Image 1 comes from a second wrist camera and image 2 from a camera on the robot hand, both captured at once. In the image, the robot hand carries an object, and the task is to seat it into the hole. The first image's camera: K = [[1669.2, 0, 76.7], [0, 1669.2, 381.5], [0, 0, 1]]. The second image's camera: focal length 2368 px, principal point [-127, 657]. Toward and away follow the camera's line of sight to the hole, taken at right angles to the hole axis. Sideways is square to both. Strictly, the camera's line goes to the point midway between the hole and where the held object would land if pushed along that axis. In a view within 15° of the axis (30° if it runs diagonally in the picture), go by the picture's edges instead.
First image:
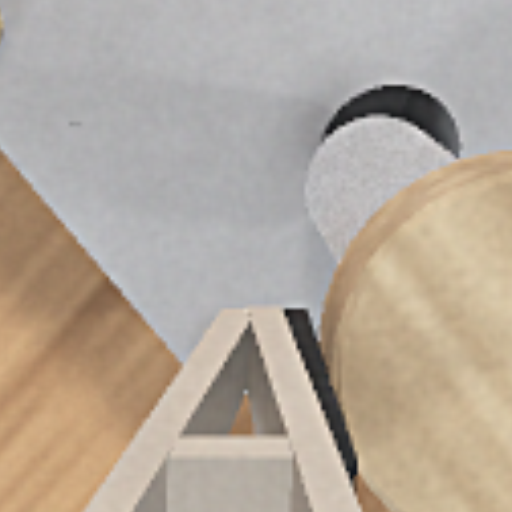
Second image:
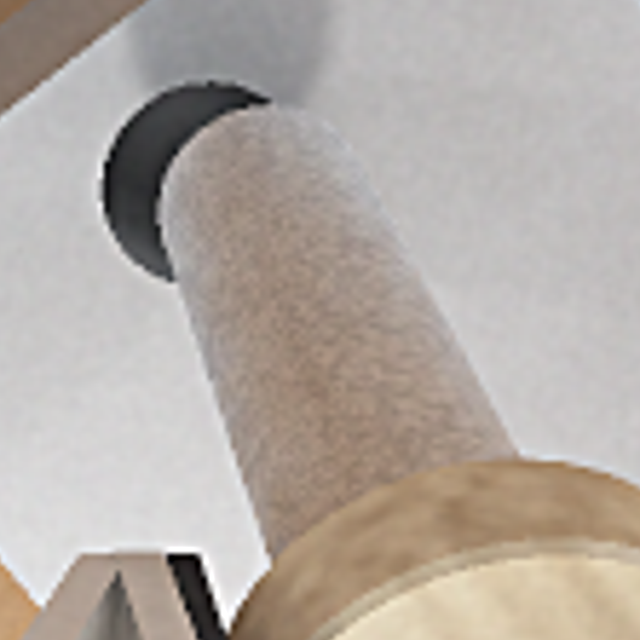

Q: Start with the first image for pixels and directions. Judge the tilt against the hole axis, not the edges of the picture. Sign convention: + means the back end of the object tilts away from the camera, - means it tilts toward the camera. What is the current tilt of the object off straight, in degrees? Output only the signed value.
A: -8
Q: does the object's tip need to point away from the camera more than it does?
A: no
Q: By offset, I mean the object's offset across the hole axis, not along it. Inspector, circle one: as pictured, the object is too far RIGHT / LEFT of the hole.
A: Left
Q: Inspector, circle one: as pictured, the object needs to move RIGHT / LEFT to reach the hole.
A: Right
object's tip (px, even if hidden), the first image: [373, 184]
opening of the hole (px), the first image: [389, 154]
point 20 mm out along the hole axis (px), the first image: [428, 221]
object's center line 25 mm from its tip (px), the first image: [418, 235]
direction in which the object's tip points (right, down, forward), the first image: [0.03, -0.28, 0.96]
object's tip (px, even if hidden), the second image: [257, 195]
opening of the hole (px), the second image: [204, 185]
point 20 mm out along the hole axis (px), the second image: [247, 264]
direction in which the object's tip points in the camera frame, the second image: [-0.03, -0.54, 0.84]
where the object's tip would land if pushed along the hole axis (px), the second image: [243, 172]
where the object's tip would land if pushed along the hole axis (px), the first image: [362, 163]
